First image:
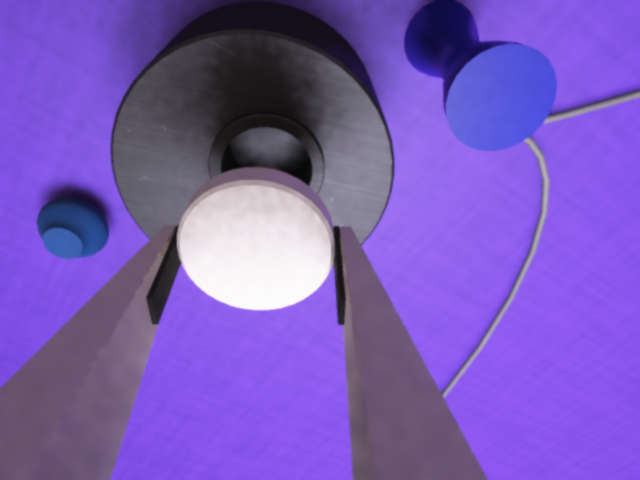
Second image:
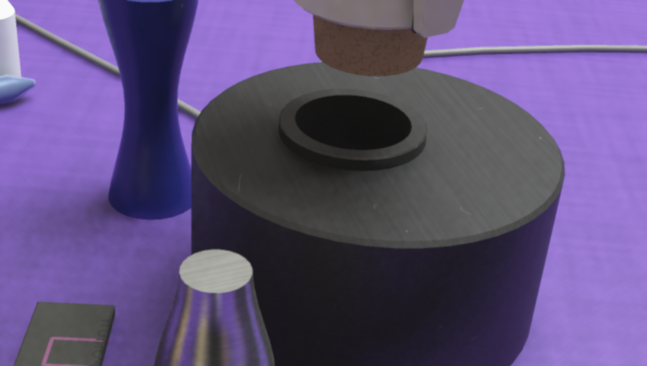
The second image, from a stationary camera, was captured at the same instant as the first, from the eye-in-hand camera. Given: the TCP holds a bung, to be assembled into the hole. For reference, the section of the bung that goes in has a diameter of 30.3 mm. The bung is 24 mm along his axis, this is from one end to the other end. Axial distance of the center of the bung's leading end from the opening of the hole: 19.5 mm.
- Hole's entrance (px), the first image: [266, 170]
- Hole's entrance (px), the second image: [353, 121]
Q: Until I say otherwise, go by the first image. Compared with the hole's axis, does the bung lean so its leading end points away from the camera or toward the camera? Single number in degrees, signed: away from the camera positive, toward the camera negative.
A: 1.4
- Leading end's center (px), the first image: [263, 207]
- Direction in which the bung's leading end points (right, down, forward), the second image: [-0.05, 0.84, 0.54]
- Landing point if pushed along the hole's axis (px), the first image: [267, 178]
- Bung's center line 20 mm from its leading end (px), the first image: [257, 243]
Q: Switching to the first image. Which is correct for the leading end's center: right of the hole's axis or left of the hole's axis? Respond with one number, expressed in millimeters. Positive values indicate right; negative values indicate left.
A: 0.5
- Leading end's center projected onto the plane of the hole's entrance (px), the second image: [362, 119]
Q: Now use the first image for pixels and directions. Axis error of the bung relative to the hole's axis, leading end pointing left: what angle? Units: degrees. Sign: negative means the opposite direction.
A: -0.8
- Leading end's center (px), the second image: [369, 51]
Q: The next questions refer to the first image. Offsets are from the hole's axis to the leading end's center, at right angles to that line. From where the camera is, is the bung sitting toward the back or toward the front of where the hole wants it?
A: back
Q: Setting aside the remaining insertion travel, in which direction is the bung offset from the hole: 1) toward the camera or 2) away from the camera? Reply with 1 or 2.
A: 2
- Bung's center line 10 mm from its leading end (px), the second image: [372, 15]
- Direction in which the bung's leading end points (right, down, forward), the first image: [-0.01, -0.55, 0.84]
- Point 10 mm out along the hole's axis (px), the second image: [356, 87]
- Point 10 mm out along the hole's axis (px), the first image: [264, 185]
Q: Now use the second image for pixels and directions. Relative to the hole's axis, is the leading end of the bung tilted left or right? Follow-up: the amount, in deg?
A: Right, 1.0 degrees
